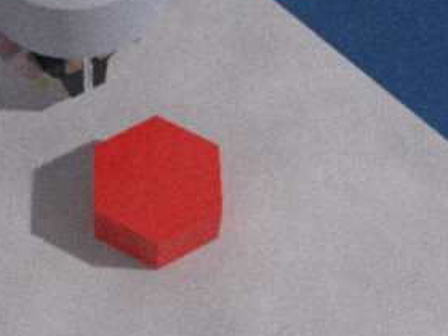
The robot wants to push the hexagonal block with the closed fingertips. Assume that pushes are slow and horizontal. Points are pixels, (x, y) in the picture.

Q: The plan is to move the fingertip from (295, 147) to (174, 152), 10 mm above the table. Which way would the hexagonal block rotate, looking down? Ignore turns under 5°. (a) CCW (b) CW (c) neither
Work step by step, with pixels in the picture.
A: In the picture, it goes mostly left.
The center of mass is at (156, 192).
The push's line passes above the center of mass.
Pushing left, above the center of mass, turns it counterclockwise.
Answer: a
